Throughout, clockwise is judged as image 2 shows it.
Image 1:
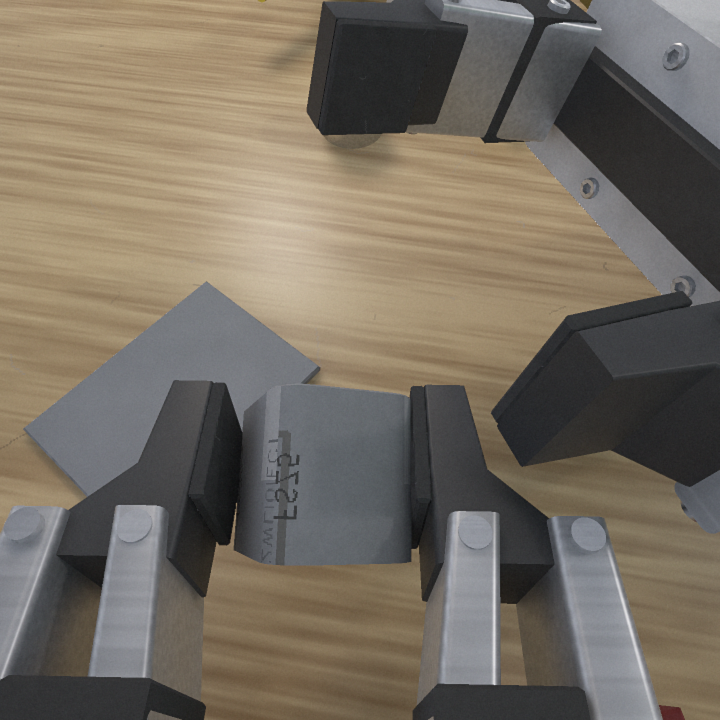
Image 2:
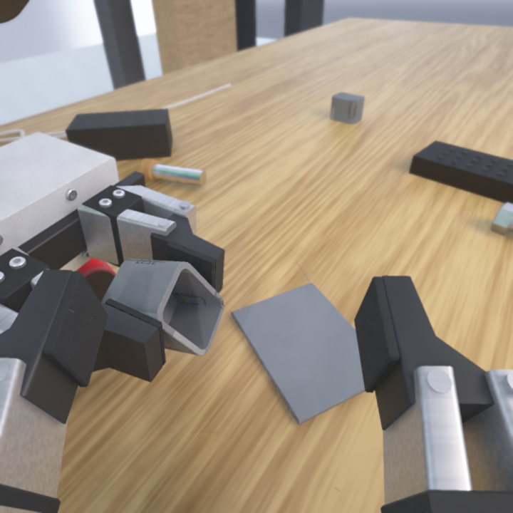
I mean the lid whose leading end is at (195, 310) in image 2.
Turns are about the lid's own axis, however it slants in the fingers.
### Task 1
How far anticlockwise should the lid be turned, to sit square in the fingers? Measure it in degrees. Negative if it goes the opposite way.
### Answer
-22
